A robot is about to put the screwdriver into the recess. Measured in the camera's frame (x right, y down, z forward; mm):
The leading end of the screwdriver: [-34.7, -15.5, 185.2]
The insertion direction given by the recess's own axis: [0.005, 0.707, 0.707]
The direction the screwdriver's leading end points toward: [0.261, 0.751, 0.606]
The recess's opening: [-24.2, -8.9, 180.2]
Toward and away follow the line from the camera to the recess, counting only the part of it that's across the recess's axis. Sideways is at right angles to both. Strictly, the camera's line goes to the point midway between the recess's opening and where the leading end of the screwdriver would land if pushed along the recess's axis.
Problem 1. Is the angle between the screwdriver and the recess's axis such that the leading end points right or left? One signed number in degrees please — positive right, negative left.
13
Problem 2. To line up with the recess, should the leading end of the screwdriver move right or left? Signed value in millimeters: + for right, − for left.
8.5
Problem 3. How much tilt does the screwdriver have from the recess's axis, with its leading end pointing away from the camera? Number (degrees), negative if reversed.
-9
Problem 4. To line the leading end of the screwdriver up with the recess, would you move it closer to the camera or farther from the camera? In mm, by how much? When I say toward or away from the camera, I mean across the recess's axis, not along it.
closer, 10.3 mm
